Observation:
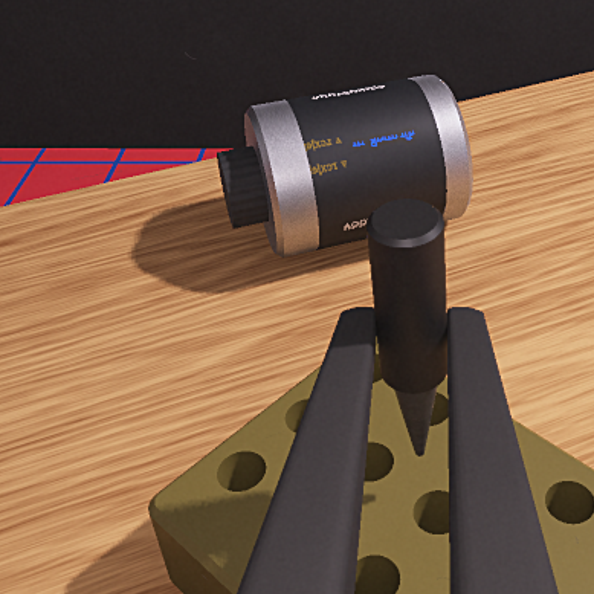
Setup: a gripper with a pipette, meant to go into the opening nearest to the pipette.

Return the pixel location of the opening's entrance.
[438, 512]
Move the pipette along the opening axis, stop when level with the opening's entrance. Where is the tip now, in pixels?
[420, 488]
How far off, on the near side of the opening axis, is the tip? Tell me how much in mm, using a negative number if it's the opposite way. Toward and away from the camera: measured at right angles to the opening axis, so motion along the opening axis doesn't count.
-6.2
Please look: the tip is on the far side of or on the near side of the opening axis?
Far side
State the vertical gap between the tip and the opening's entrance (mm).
13.0 mm
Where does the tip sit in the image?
[419, 452]
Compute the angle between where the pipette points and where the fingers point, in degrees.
83 degrees
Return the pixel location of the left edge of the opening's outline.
[413, 512]
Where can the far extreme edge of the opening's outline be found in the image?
[437, 490]
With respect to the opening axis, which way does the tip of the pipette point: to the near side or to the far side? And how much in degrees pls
0 degrees
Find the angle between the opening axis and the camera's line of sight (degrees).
35 degrees
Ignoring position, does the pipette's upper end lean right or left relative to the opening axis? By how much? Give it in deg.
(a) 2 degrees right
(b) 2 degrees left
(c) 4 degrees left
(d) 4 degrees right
b
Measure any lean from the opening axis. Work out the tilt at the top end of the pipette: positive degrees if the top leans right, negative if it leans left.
-2°
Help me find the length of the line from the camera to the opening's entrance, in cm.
21.3 cm
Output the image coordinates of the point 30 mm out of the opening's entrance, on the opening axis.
[438, 424]
